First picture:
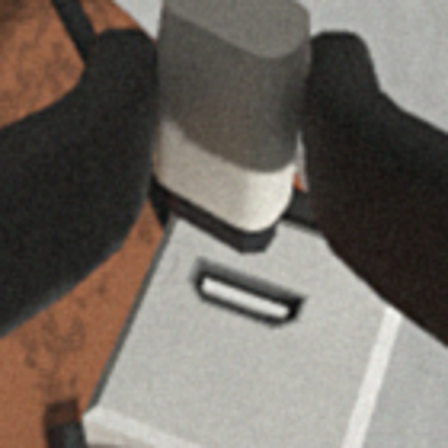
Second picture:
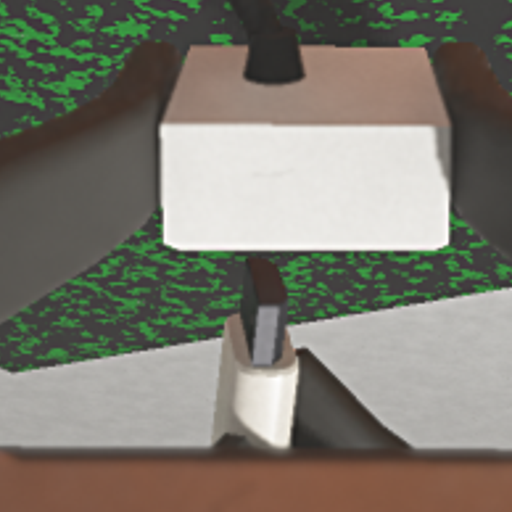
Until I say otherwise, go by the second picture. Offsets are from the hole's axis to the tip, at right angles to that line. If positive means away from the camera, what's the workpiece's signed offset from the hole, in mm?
+4.2 mm

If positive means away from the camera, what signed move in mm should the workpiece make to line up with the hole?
-4.2 mm

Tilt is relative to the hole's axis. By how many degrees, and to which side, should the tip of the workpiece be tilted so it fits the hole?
7° to the left

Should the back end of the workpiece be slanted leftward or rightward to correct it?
It should be slanted rightward.

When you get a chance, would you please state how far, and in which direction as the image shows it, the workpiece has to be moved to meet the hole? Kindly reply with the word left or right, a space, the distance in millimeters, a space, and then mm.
right 1.0 mm

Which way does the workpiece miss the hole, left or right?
left

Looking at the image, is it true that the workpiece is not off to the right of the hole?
Yes
